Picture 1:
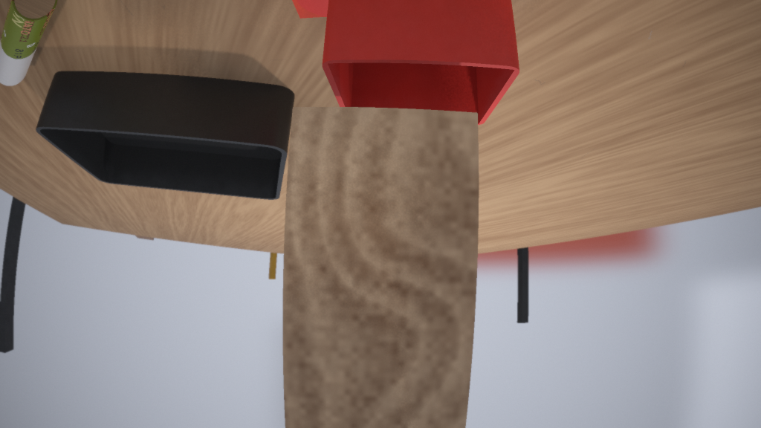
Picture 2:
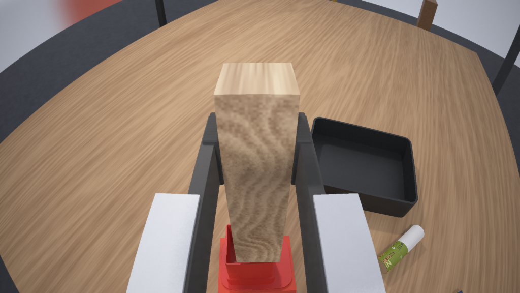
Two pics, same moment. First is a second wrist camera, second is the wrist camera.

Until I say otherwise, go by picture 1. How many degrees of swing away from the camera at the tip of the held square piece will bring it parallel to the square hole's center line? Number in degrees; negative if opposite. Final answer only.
0.0
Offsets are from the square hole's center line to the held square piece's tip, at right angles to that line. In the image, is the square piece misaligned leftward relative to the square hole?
Yes
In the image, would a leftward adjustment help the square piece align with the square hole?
No
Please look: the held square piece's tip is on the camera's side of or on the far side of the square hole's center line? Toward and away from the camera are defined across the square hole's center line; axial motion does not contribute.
Camera's side
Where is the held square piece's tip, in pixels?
(384, 133)
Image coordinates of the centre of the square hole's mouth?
(418, 97)
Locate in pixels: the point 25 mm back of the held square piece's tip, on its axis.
(380, 255)
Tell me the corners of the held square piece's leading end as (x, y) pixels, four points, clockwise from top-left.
(292, 107), (477, 112), (446, 153), (320, 149)
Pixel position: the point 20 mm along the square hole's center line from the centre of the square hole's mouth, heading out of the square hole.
(417, 182)
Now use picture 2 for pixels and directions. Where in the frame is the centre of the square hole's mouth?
(249, 242)
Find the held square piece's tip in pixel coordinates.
(258, 243)
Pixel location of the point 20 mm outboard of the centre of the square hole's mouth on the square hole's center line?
(248, 229)
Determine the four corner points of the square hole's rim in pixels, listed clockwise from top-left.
(227, 225), (269, 224), (272, 261), (226, 263)
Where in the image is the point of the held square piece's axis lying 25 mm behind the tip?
(258, 226)
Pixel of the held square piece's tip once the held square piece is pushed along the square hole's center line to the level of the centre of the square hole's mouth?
(258, 250)
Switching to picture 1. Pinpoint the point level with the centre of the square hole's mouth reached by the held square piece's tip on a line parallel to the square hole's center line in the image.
(385, 84)
